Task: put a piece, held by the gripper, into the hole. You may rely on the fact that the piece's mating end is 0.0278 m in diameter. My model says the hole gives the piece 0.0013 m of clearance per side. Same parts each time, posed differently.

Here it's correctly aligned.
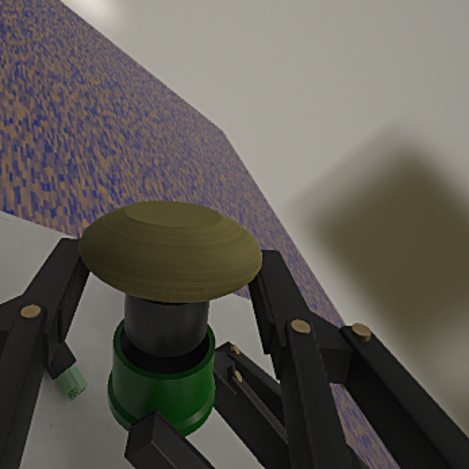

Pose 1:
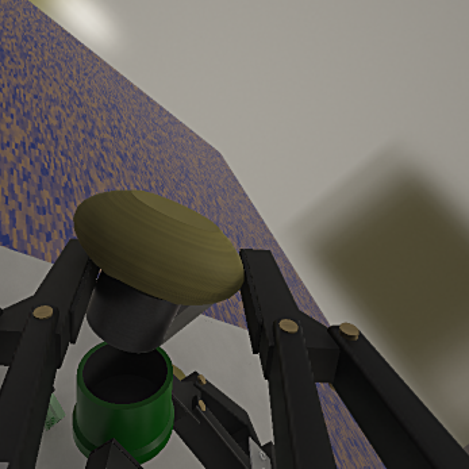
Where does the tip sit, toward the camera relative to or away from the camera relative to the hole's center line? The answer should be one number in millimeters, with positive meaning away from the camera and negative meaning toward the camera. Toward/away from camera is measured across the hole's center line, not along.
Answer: -9.1
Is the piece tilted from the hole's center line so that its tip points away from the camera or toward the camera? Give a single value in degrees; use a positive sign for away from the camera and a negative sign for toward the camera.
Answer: -2.8
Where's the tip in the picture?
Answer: (124, 323)
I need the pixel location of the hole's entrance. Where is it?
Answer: (125, 369)

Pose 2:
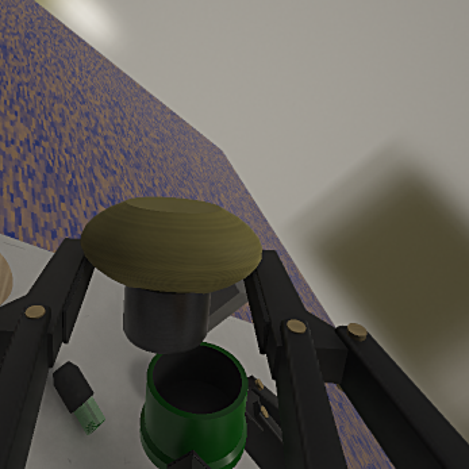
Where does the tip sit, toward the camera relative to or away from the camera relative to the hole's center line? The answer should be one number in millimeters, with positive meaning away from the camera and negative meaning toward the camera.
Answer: -2.3
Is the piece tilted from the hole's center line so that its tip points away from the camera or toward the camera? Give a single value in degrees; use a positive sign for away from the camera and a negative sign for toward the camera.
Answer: -7.1
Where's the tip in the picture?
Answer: (165, 329)
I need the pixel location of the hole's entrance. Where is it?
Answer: (197, 375)

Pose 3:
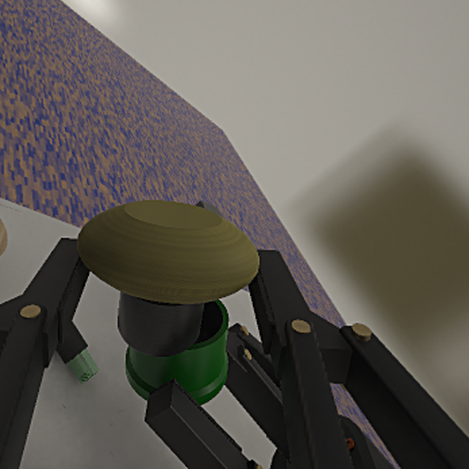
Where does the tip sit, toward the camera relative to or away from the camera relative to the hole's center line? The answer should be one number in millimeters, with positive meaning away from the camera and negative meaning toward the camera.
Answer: -8.3
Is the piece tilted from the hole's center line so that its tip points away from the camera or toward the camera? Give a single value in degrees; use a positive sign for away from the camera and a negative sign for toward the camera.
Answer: 0.3
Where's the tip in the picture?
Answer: (158, 326)
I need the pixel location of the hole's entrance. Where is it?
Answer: (180, 313)

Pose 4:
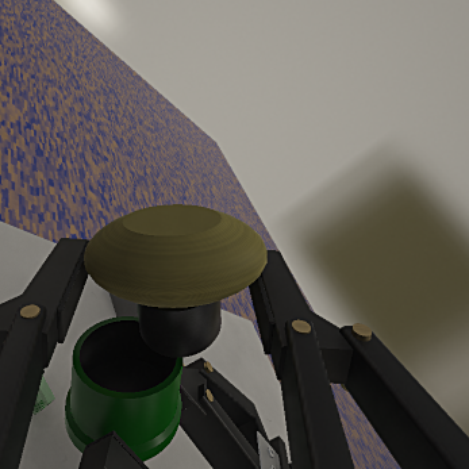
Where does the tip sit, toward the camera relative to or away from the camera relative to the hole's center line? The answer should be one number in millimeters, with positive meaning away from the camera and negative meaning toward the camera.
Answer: 11.7
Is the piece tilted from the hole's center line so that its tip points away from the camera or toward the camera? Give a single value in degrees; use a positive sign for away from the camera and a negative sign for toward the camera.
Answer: 6.9
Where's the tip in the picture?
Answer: (180, 325)
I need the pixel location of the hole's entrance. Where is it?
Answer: (128, 352)

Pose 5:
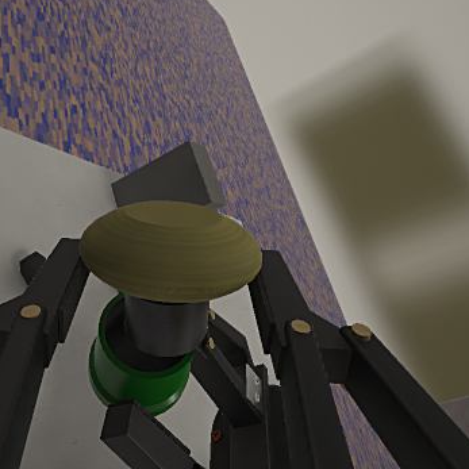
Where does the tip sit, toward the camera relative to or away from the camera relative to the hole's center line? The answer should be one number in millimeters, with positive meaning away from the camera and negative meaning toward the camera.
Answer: -1.3
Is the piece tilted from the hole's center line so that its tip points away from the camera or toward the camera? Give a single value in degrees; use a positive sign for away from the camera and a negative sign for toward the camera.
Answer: -14.2
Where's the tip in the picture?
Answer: (165, 326)
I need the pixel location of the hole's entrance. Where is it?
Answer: (148, 328)

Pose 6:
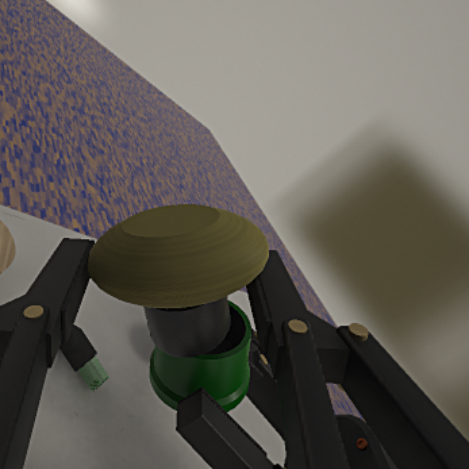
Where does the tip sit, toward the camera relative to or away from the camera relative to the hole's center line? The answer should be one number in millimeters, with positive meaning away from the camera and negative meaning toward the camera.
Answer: -8.7
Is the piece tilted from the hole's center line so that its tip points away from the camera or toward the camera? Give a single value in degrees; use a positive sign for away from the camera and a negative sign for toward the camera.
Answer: 6.2
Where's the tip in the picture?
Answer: (190, 325)
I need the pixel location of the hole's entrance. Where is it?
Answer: (203, 322)
